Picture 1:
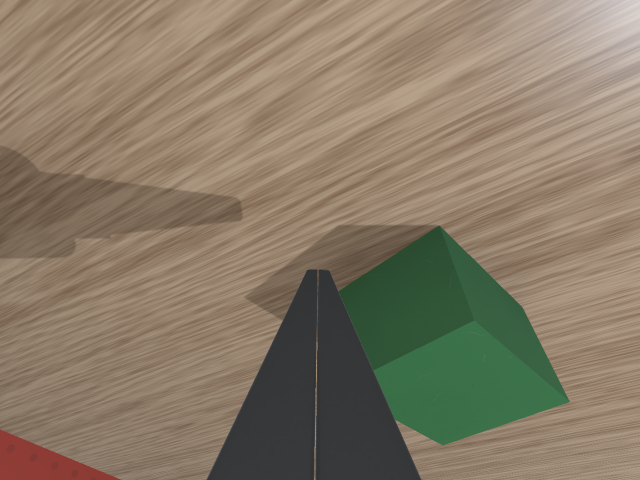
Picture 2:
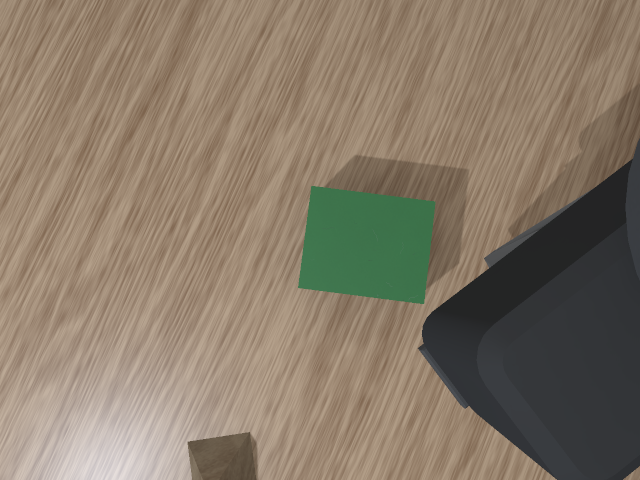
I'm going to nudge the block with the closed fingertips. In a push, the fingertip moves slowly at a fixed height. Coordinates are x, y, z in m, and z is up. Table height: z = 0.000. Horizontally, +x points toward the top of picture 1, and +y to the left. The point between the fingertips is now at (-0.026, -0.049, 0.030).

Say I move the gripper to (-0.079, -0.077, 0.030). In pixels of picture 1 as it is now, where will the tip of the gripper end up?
(397, 384)

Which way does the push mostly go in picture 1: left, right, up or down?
down

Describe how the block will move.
It slides, and turns counterclockwise by about 35° (seen from above).

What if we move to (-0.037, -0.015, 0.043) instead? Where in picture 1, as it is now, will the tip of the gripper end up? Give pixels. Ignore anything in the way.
(183, 342)

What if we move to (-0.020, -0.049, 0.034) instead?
(317, 270)

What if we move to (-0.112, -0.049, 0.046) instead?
(318, 468)

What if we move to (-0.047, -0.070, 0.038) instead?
(390, 352)

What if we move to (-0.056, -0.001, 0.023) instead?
(170, 325)

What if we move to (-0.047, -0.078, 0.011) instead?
(406, 280)

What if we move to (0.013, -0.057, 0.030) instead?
(357, 139)
